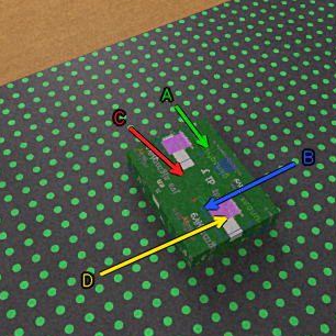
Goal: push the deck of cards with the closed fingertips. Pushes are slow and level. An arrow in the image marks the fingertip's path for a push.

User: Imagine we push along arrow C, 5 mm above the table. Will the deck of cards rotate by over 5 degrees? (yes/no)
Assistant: no
